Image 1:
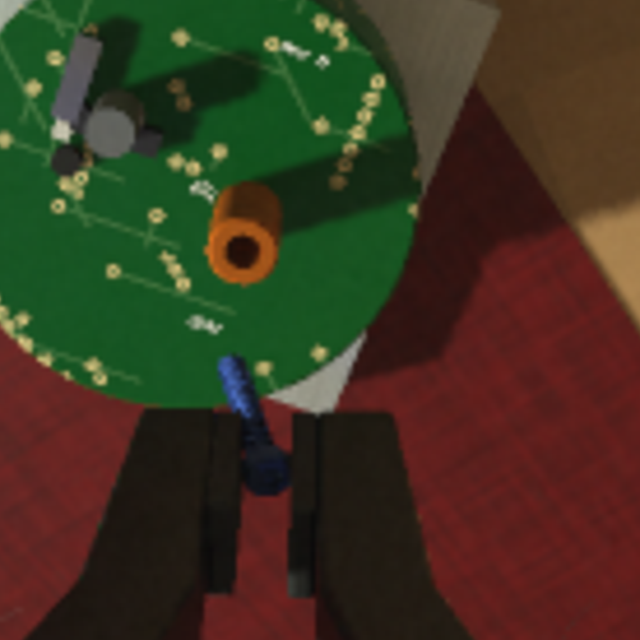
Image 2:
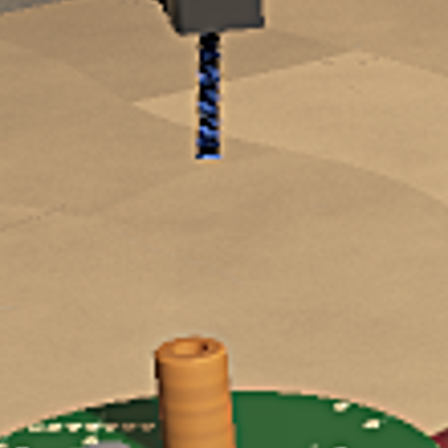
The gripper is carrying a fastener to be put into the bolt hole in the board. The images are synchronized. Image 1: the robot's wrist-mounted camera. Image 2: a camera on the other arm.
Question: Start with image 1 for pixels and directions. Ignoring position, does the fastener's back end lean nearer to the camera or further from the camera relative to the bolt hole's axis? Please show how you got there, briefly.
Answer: Leading end at (232, 365)
10 mm back along its center line: (251, 422)
If it were straight, that would be at (226, 410)
The difference has a component of 10.0 px further from the camera
At about 9.35 px/mm, that's 10.0 / 9.35 = 1.1 mm
Its back end leans asin(1.1 / 10) = 6° that way, so its leading end points nearer to the camera
So: Further

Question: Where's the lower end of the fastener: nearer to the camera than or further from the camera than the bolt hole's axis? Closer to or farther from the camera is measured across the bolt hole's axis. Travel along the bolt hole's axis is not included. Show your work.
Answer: Image 1: leading end at (232, 365), bolt hole at (242, 252)
Image 2: leading end at (208, 158), bolt hole at (189, 348)
Let g be the gap along the axis, d the offset away from image 1's camera, and s the offset to the right in image 1
s ≈ 0.4 mm
In image 1 it looks 11.4 mm out along the axis: 0.36 g + 0.93 d = 11.4
In image 2 it looks 20.3 mm out along the axis: 0.94 g + 0.01 d + 0.35 s = 20.3
Solving: g = 21.4 mm, d = 4.0 mm
So: Further

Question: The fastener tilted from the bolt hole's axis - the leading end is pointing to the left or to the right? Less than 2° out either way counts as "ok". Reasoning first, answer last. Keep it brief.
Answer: Leading end at (232, 365)
10 mm back along its center line: (251, 422)
If it were straight, that would be at (226, 410)
The difference has a component of 25.5 px to the right
At about 10.53 px/mm, that's 25.5 / 10.53 = 2.4 mm
Its back end leans asin(2.4 / 10) = 14° that way, so its leading end points to the left
So: Left
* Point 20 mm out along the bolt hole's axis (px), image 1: (233, 324)
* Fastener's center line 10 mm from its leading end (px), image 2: (209, 64)
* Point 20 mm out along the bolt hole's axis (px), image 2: (173, 175)
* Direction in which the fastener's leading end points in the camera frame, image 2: [-0.04, 0.98, 0.20]
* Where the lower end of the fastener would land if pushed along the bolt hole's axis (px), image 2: (224, 344)
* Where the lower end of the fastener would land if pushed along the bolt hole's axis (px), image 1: (242, 284)

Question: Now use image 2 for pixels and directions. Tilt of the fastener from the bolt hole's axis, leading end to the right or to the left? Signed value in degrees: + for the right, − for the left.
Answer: -6

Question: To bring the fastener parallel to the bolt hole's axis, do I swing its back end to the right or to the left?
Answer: Left

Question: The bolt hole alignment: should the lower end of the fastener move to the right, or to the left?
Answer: Left

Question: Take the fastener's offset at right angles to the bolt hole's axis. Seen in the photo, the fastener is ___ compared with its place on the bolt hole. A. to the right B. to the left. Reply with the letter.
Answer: A
